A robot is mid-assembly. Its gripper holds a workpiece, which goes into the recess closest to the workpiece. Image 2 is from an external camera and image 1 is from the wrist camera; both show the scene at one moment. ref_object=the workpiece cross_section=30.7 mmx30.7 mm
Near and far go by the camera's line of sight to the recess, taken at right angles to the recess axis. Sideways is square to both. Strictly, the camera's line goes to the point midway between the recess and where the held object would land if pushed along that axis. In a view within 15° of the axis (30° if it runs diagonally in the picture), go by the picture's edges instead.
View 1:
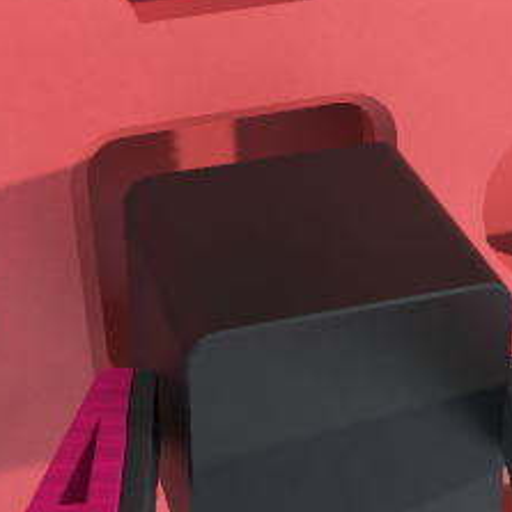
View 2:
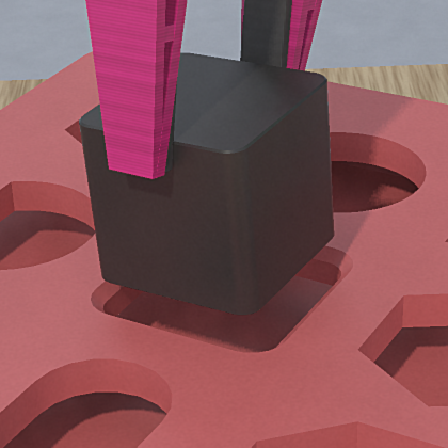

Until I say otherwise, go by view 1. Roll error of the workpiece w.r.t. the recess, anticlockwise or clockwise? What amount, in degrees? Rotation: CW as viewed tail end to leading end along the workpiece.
clockwise, 2 deg

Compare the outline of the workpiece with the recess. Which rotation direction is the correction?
Counterclockwise

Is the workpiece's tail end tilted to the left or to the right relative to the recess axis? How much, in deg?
0 deg

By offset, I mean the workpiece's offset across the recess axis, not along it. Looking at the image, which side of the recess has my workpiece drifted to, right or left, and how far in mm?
Right, 1 mm

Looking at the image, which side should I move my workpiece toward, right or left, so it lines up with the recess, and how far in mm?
Left, 1 mm

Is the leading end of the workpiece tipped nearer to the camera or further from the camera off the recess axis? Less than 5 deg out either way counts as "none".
none

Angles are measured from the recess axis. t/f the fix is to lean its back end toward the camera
true
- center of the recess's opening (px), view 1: (245, 258)
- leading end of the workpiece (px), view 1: (267, 280)
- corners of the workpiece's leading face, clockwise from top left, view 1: (120, 178), (402, 136), (396, 370), (135, 421)
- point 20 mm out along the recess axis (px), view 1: (292, 354)
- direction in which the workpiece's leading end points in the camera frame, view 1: [-0.30, -0.38, 0.88]
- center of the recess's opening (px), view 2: (223, 280)
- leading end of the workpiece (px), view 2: (219, 255)
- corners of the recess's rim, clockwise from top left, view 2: (92, 302), (189, 218), (349, 258), (262, 350)
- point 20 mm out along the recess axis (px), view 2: (220, 176)
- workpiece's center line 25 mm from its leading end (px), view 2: (206, 121)
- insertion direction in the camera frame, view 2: [0.04, 0.82, 0.56]
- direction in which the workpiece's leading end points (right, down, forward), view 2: [0.09, 0.82, 0.56]
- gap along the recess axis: 5 mm
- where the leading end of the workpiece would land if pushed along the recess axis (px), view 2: (220, 283)
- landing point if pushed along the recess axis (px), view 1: (255, 256)

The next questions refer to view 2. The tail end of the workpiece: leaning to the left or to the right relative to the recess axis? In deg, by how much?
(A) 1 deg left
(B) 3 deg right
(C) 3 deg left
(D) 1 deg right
C

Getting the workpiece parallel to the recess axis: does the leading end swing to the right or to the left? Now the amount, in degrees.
left, 3 deg

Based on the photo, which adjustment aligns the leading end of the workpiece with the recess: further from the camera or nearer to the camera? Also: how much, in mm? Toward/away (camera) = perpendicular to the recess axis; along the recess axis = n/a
further, 1 mm

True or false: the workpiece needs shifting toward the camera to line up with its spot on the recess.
False

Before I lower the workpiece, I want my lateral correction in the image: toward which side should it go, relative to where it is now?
The right.
